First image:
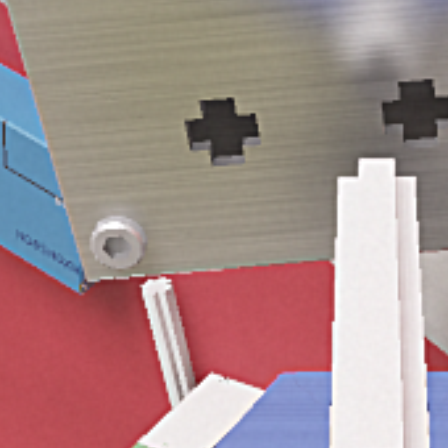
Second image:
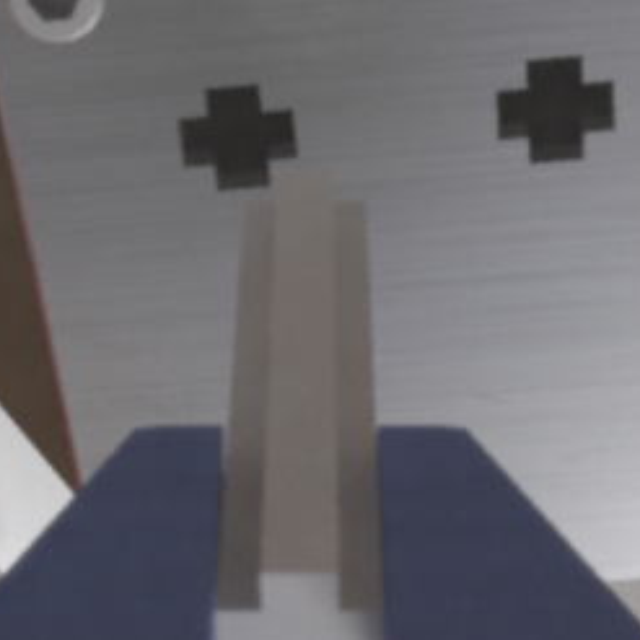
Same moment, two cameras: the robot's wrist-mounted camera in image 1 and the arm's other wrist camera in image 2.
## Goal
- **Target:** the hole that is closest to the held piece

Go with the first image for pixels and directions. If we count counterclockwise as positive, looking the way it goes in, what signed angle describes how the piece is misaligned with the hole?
-6°
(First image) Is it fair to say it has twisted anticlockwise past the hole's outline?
No
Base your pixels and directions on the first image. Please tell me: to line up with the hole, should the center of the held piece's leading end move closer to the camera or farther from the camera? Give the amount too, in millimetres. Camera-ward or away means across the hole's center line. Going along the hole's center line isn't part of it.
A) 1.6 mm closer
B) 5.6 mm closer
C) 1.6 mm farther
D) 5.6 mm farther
A
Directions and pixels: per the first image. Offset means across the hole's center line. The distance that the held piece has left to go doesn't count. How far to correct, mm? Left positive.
-4.7 mm
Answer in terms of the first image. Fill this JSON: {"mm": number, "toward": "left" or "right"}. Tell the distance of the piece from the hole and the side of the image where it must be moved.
{"mm": 4.7, "toward": "right"}
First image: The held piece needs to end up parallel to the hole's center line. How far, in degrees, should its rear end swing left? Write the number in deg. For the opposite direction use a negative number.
0
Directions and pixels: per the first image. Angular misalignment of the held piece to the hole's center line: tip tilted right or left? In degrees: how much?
0°
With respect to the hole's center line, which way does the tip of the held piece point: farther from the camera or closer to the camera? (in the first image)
Closer
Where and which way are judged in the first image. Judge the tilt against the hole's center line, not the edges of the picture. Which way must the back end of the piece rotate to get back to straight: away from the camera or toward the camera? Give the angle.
Toward the camera, 4°
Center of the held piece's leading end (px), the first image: (376, 191)
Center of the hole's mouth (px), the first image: (418, 114)
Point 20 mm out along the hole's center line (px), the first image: (423, 203)
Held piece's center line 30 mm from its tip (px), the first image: (378, 386)
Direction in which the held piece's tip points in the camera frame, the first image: [-0.01, -0.67, 0.74]
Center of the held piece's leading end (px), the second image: (305, 225)
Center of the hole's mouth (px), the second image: (237, 138)
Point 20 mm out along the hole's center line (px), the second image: (229, 297)
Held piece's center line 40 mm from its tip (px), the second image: (299, 617)
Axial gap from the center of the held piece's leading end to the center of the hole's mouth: 14.4 mm
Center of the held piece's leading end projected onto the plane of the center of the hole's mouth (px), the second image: (304, 115)
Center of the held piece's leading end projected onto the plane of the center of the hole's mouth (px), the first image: (376, 129)
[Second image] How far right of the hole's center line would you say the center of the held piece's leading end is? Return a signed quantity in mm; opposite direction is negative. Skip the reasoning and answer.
4.6
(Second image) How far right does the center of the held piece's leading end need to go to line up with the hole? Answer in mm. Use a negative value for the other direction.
-4.6
